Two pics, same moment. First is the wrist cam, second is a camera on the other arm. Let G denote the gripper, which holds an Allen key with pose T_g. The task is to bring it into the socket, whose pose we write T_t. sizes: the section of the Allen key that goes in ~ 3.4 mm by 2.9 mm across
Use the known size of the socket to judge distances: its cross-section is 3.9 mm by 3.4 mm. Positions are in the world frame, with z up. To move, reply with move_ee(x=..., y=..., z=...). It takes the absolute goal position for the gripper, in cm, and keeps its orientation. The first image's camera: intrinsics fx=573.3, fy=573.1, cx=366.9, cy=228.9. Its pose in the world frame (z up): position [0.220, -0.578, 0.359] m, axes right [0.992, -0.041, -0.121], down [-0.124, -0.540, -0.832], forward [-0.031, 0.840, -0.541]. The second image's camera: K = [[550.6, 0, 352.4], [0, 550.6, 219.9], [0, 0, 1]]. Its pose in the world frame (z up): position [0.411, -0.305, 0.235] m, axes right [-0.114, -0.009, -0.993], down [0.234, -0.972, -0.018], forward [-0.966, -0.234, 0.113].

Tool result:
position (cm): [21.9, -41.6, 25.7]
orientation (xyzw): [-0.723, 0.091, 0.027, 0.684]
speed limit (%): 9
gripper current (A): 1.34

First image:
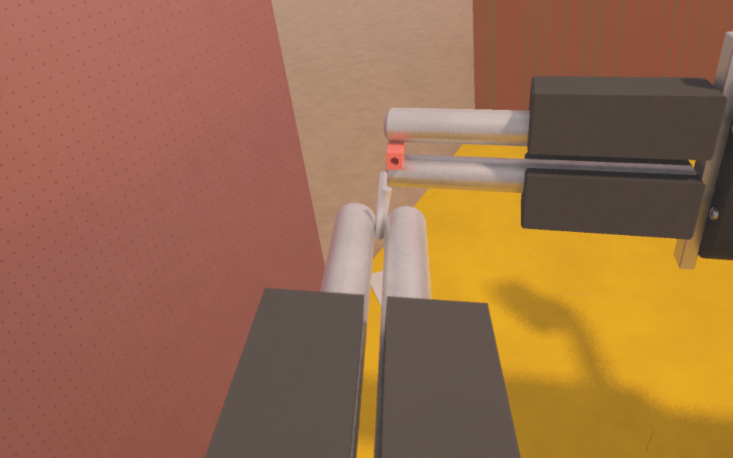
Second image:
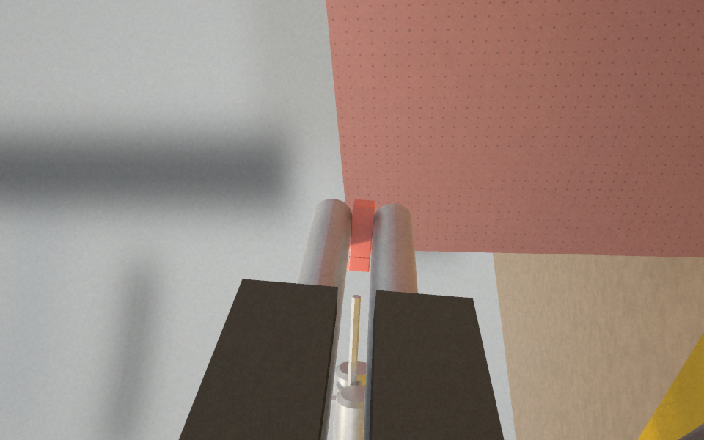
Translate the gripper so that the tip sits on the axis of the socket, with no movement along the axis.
move_ee(x=22.2, y=-41.6, z=25.7)
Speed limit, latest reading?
9%
